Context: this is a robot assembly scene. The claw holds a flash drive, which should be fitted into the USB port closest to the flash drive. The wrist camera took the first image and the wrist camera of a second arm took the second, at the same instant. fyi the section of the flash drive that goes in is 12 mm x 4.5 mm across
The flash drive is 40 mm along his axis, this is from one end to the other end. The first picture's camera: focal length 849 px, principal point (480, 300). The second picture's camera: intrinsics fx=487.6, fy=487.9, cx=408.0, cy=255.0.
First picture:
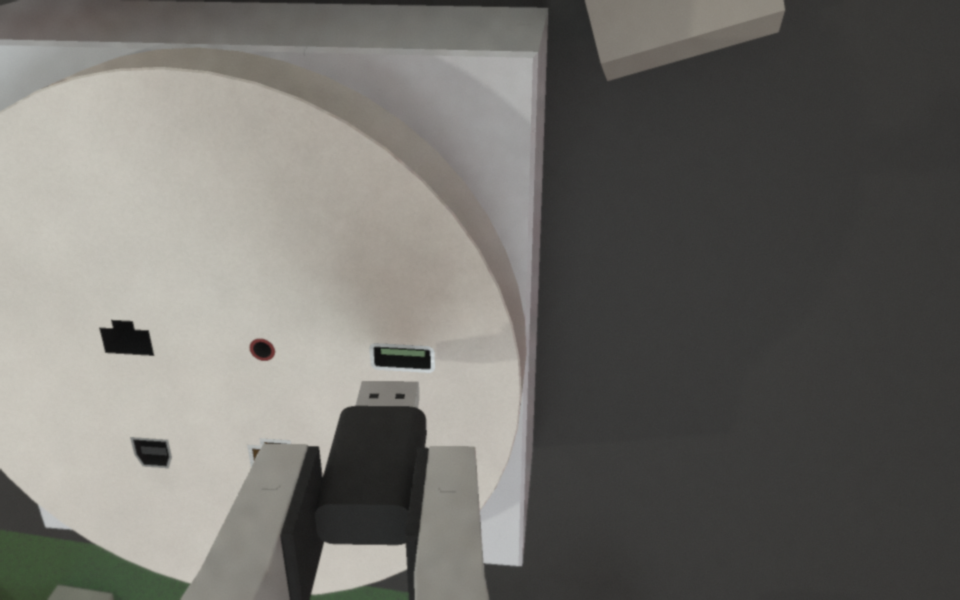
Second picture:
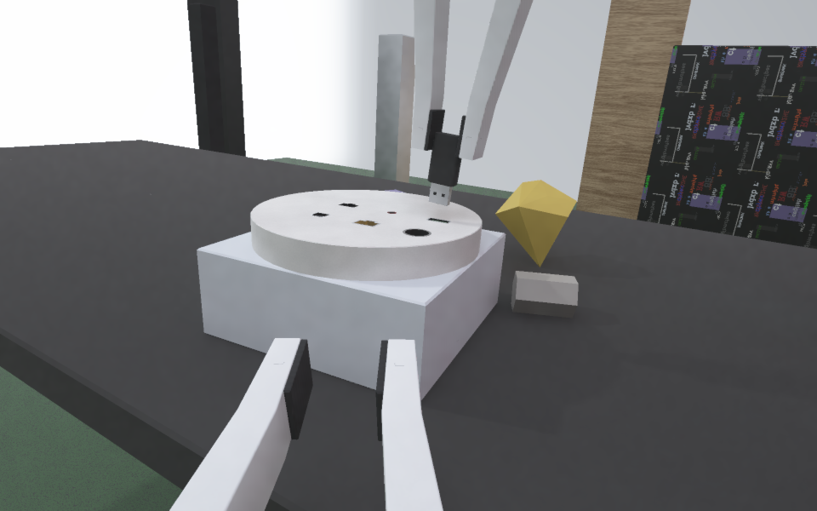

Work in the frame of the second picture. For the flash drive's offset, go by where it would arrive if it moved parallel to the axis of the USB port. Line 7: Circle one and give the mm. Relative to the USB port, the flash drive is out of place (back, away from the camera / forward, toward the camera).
Forward, toward the camera, 0.8 mm
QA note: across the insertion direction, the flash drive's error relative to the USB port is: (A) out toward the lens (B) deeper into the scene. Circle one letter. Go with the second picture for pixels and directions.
A
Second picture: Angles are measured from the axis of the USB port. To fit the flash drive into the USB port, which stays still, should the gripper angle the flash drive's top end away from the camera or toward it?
Angle the top end 2 degrees away from the camera.
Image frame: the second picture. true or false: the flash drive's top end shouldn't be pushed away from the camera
false
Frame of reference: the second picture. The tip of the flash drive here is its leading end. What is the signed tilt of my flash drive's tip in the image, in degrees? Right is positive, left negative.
-5°
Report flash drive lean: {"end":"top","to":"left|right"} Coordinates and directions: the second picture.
{"end":"top","to":"right"}
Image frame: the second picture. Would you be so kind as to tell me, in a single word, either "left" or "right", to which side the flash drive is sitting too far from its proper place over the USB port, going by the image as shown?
left
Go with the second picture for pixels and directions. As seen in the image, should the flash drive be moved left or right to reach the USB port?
Right
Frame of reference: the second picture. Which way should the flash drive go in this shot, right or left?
It should go right.
